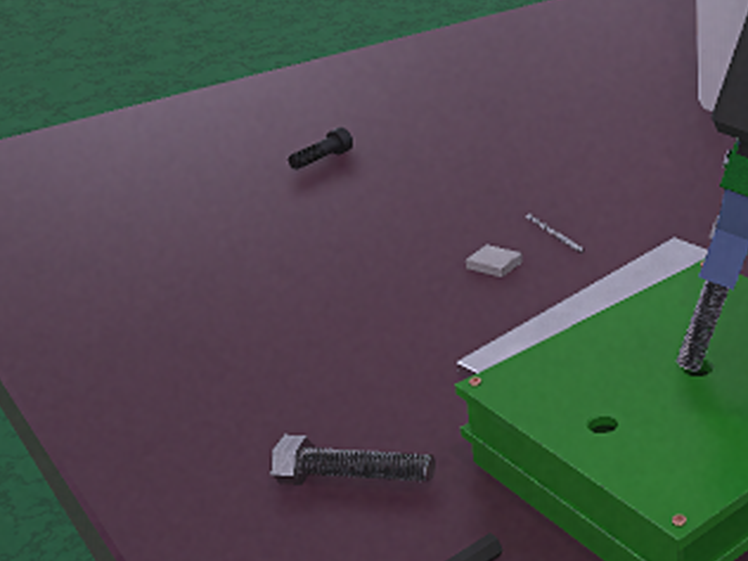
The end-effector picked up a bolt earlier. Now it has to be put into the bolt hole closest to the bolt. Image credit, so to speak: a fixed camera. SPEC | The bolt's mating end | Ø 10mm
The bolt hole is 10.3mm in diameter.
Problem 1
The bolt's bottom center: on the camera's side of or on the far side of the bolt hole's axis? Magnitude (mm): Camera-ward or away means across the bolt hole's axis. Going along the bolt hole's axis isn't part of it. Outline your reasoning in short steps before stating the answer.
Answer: Bottom at [688, 365], bolt hole at [697, 367]
Gap along the axis ≈ 1.9 mm
Pushed straight in, it lands at [688, 369]
Its miss has a component of 1.4 px towards the camera
Scale that way ≈ 1.49 px/mm
Offset = 1.4 / 1.49 = 0.9 mm
Answer: 0.9 mm to the camera's side
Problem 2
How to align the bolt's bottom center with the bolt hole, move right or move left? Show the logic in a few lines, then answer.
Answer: Bottom at [688, 365], bolt hole at [697, 367]
Gap along the axis ≈ 1.9 mm
Pushed straight in, it lands at [688, 369]
Its miss has a component of 9.7 px left
Scale that way ≈ 2.63 px/mm
Offset = 9.7 / 2.63 = 3.7 mm
Answer: Right
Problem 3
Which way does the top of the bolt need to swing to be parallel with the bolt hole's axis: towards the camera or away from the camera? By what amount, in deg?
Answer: 10° towards
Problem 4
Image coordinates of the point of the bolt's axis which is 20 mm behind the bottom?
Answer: [705, 317]
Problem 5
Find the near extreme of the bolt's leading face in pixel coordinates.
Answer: [688, 370]
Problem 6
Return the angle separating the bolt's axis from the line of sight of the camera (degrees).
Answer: 68
